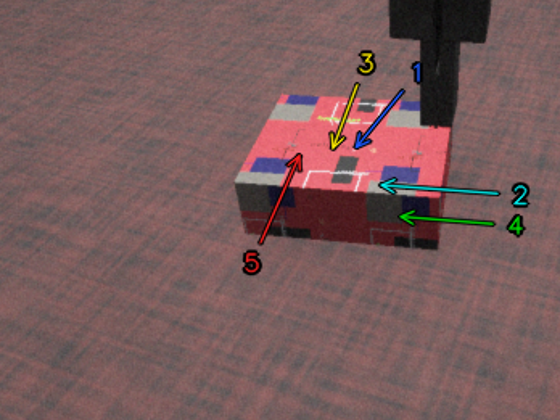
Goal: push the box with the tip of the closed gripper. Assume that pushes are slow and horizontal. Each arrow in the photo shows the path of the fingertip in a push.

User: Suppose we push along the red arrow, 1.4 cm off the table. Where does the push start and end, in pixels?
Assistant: From [260, 242] to [299, 155]

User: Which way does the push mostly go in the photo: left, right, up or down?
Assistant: up

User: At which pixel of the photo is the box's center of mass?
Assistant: [353, 166]

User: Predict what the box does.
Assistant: It slides, and turns clockwise by about 35° (seen from above).
